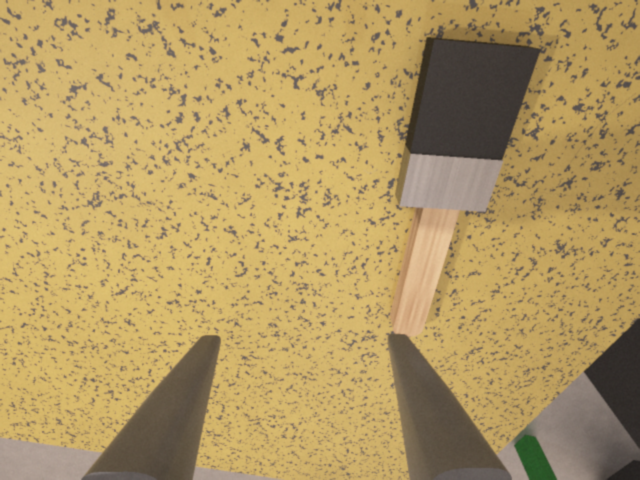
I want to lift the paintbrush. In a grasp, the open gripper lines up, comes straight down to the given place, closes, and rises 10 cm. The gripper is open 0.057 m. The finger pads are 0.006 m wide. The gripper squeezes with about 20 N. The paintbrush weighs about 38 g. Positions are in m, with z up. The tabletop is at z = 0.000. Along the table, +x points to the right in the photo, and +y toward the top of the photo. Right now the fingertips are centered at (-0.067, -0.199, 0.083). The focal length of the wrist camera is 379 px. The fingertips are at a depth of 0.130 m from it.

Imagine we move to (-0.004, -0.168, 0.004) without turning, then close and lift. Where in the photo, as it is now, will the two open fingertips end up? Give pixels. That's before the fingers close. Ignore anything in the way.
(380, 166) and (499, 166)

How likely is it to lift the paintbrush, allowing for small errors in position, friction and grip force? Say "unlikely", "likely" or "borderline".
likely

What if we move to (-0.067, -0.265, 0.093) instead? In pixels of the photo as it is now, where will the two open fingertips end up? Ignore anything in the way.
(238, 471) and (376, 469)

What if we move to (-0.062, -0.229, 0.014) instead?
(264, 280) and (370, 280)

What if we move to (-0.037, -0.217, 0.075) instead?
(311, 353) and (459, 352)

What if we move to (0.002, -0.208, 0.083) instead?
(420, 354) and (579, 353)
